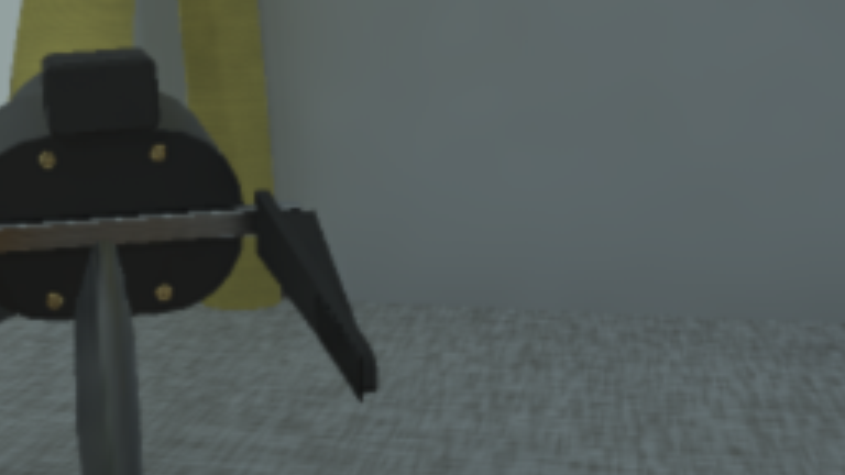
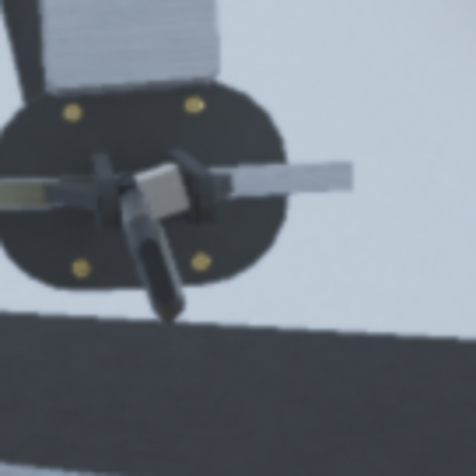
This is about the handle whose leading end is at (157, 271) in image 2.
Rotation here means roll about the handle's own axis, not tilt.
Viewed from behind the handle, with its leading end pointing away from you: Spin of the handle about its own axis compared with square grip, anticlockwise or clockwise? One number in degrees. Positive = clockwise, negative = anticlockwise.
16
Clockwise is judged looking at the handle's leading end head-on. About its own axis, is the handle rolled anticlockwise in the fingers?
yes
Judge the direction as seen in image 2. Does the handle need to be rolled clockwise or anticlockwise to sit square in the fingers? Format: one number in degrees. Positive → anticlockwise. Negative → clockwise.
-16
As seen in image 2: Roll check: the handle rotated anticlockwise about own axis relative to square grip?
yes
